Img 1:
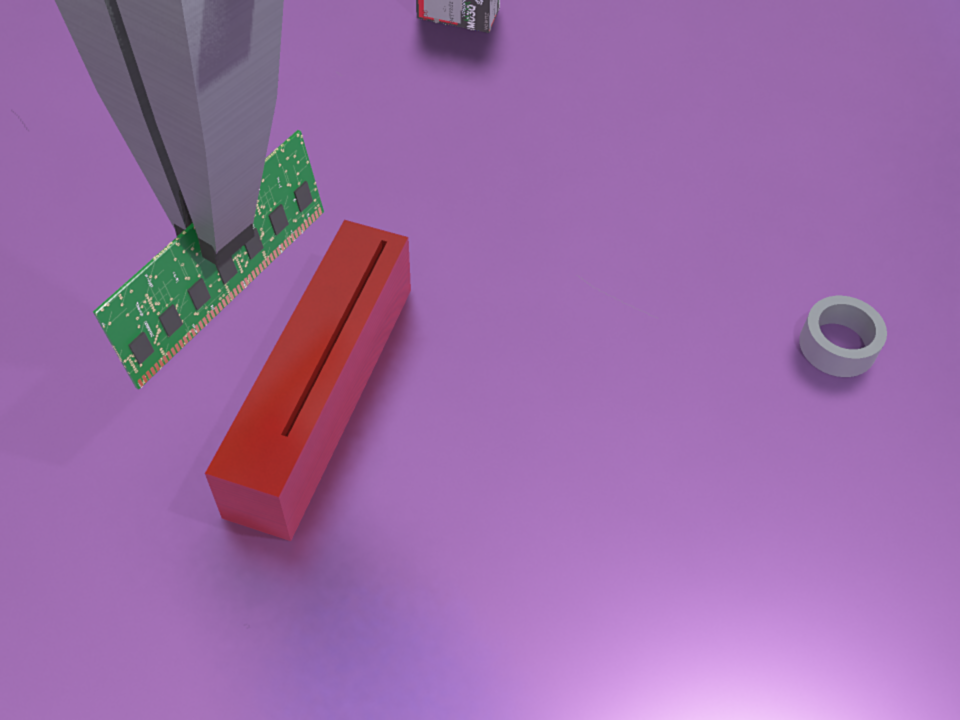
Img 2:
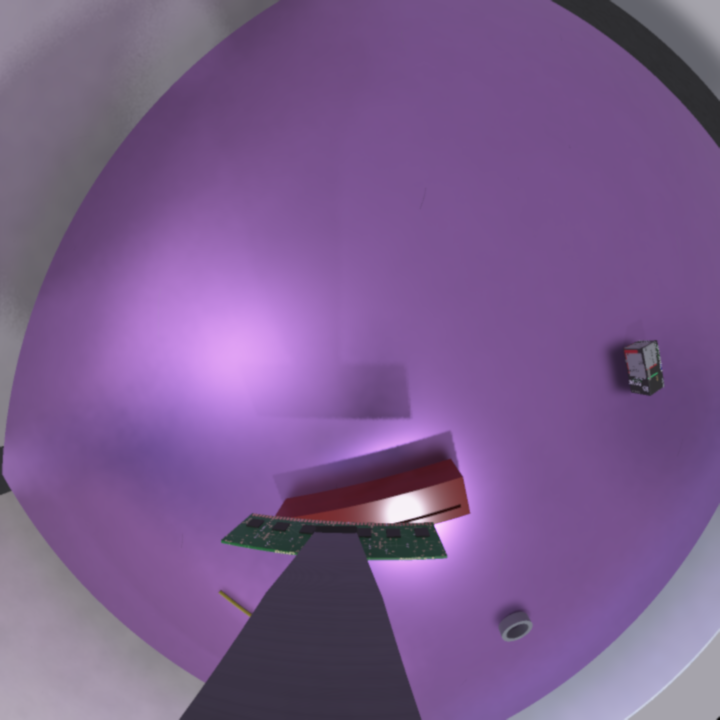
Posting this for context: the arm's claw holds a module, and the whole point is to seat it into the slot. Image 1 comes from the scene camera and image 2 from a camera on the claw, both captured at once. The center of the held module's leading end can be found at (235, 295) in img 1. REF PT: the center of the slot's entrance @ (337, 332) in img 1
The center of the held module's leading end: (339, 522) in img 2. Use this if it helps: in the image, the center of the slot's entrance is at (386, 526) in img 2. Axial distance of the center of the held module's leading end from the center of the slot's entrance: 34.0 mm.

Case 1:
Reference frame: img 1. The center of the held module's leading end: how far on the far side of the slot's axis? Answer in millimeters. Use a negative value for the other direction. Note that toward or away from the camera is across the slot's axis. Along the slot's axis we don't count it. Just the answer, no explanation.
-0.2
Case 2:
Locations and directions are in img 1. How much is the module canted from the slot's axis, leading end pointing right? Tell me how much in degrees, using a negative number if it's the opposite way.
5.8
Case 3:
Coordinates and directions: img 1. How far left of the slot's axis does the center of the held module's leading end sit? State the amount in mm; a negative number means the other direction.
34.6
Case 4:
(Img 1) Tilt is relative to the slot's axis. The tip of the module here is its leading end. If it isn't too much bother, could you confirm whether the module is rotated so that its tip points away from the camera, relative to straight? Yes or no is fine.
No
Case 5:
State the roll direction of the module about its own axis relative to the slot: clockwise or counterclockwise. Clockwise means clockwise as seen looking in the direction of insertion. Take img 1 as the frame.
clockwise
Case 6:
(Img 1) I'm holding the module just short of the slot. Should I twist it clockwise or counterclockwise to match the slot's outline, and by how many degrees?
Counterclockwise, 16.0 degrees.
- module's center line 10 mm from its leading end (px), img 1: (228, 276)
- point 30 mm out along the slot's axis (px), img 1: (330, 284)
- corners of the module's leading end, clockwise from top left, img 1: (141, 383), (317, 215), (320, 216), (144, 385)
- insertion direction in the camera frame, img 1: [-0.02, 0.57, 0.82]
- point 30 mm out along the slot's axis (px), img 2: (387, 552)
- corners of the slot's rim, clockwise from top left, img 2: (315, 538), (458, 504), (458, 508), (316, 541)
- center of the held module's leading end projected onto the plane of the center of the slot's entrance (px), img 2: (345, 496)
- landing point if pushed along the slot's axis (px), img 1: (249, 349)
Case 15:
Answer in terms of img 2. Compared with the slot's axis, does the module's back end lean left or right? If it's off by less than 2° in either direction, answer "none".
none
